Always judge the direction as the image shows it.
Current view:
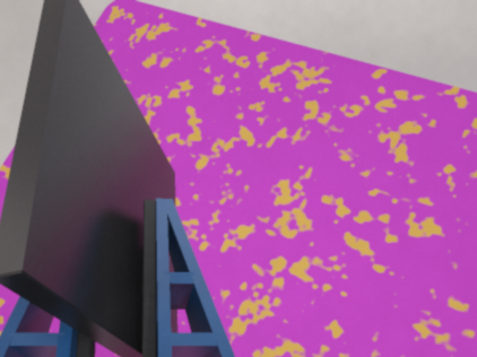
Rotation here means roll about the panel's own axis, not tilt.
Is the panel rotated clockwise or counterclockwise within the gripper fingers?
Counterclockwise
